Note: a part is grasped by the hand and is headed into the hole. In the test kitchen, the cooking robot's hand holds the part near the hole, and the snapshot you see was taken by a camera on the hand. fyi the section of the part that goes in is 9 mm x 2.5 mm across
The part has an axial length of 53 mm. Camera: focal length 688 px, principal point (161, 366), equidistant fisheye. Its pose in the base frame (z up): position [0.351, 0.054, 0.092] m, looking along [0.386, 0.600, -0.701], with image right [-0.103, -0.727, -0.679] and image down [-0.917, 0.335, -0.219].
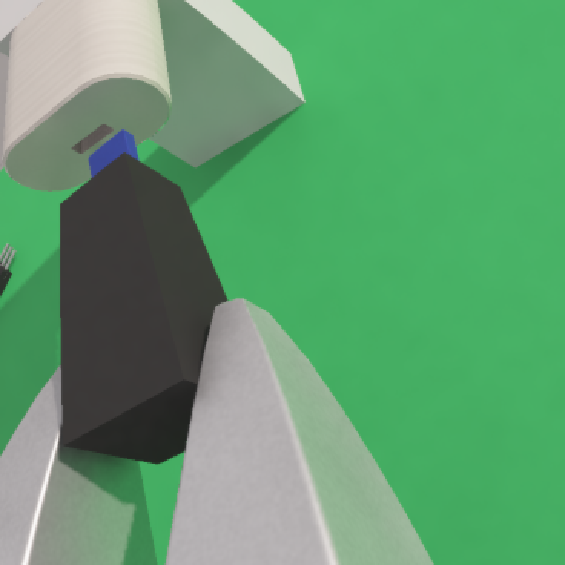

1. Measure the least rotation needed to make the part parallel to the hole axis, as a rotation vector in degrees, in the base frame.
[0, 0, -7]
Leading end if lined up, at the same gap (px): (93, 171)

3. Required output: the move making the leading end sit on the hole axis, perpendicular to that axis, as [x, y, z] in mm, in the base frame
[0.2, 7.3, -2.7]

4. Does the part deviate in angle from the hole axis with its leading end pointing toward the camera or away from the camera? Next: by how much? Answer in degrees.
5.0 degrees away

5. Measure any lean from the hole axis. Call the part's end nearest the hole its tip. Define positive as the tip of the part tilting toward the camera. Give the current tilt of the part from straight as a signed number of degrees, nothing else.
-5.0

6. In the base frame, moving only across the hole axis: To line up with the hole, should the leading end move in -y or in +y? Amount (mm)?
7.3 mm +y

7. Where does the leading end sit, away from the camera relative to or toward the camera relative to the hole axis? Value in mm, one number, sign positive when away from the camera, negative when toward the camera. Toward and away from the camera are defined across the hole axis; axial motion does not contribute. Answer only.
-7.1

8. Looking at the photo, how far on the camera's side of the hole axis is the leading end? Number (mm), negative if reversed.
7.1

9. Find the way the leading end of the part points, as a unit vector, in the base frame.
[0.99, 0.11, 0.01]

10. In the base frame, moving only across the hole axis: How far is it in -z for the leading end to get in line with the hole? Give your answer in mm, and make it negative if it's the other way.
2.7
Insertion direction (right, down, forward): [-0.09, -0.92, 0.37]
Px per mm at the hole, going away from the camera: 3.4

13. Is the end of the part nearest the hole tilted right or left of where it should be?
left

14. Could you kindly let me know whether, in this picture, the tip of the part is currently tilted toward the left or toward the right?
The tip is tilted toward the left.
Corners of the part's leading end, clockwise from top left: (88, 156), (123, 128), (132, 134), (97, 162)
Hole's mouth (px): (92, 139)
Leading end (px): (110, 145)
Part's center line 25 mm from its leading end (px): (133, 258)
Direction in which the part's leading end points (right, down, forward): [-0.19, -0.88, 0.44]
